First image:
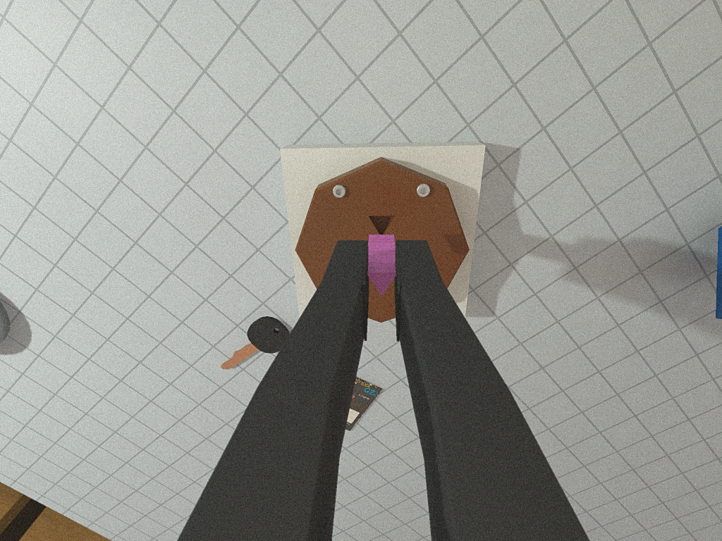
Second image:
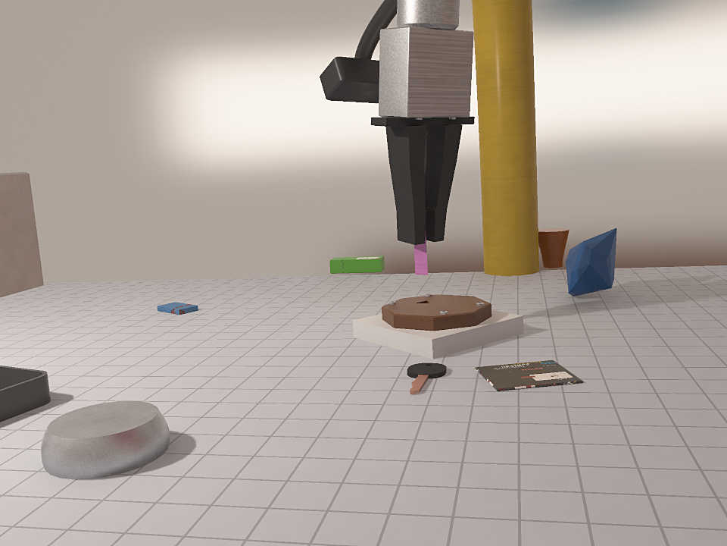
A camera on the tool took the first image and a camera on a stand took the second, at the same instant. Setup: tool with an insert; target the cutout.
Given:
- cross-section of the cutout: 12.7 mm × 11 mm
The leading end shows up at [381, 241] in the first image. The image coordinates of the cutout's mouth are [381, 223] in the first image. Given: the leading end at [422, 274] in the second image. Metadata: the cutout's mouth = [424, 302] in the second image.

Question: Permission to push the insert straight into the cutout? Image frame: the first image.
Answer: Yes. It's lined up and straight, so guide it straight in.
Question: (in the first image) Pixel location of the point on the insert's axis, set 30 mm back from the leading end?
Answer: [381, 272]
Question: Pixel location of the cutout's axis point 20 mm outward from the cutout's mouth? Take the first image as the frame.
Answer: [381, 238]
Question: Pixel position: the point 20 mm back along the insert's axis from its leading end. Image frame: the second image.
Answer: [421, 249]
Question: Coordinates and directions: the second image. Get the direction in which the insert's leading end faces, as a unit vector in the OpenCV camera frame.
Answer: [0.06, 0.99, 0.15]
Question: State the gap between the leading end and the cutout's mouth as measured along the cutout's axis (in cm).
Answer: 2.29 cm
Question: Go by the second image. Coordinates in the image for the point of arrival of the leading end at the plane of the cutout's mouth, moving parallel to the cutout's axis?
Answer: [424, 302]
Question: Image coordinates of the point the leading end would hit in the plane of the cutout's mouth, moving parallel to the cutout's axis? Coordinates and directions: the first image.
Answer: [381, 223]
